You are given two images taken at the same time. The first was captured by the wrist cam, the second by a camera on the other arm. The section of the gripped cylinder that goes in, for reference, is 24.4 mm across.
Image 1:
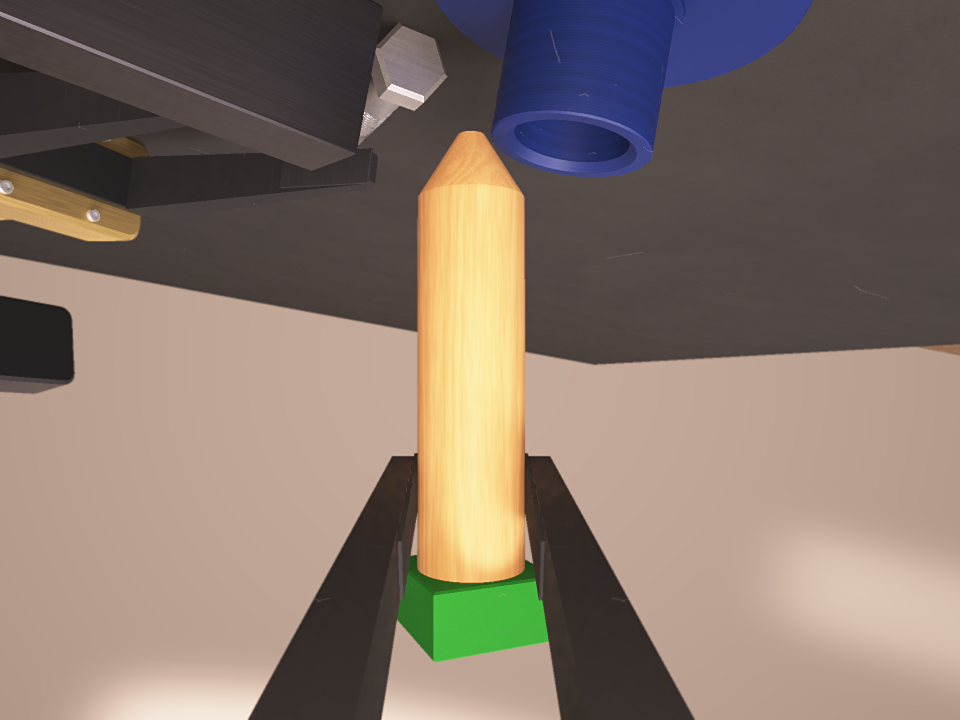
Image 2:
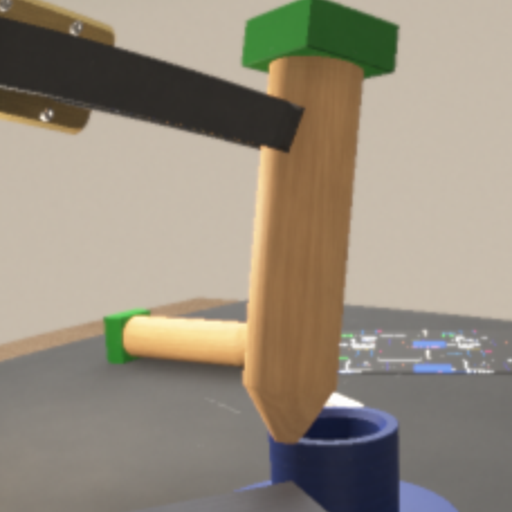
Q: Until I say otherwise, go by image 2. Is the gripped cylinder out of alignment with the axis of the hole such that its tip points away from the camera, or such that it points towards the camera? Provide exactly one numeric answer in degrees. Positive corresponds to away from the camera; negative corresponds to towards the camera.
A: -8
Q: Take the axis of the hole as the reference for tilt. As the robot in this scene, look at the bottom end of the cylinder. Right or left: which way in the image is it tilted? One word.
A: left
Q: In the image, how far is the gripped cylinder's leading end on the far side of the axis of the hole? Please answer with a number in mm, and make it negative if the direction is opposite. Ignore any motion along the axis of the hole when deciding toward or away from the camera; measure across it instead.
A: -19
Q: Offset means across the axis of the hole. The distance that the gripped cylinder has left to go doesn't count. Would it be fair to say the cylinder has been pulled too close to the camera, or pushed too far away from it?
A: pulled
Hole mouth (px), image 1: (569, 148)
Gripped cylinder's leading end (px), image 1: (471, 135)
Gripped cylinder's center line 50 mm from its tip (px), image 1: (471, 353)
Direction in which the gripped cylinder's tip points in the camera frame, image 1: [0.00, -1.00, 0.02]
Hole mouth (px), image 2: (333, 423)
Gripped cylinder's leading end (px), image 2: (286, 440)
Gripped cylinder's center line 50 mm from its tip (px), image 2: (300, 249)
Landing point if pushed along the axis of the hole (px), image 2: (286, 446)
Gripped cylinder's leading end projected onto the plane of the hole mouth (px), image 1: (472, 128)
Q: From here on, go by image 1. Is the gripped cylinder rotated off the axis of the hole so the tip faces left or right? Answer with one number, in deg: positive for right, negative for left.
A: -10
